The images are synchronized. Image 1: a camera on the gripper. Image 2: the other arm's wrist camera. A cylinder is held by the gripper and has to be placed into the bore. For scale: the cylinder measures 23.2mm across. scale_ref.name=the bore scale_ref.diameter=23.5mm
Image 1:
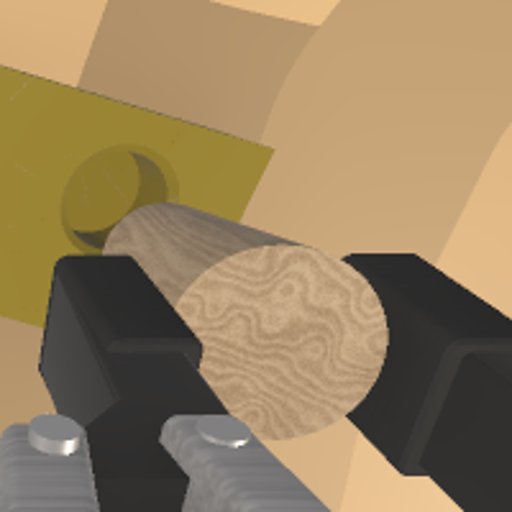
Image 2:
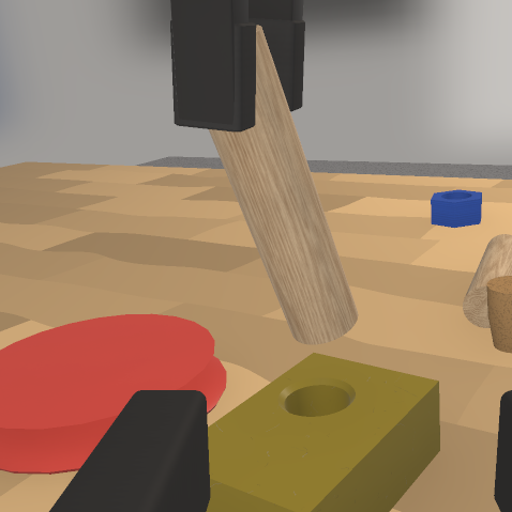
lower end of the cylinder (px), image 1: (161, 258)
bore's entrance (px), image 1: (119, 203)
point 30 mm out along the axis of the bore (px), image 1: (169, 234)
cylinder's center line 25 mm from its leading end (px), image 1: (179, 273)
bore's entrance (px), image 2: (316, 396)
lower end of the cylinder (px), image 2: (324, 322)
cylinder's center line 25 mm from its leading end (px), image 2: (301, 260)
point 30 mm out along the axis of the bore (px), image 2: (309, 318)
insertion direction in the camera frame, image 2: [0.08, 0.93, 0.36]
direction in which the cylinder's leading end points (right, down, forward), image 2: [0.30, 0.81, 0.51]
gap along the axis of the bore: 29 mm
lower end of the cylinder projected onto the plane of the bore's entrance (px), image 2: (331, 397)
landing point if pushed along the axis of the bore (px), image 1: (114, 226)
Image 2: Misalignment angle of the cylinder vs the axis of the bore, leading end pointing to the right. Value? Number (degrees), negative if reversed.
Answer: 13
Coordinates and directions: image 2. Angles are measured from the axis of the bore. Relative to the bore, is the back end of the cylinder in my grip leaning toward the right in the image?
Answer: No
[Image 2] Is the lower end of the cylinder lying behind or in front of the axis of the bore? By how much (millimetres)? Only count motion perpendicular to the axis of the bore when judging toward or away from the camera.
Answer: 2 mm in front
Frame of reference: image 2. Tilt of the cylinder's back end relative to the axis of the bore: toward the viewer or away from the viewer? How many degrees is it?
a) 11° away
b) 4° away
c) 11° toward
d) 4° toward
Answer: c
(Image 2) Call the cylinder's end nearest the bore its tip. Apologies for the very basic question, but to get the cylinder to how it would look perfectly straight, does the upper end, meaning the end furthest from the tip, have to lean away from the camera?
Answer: Yes
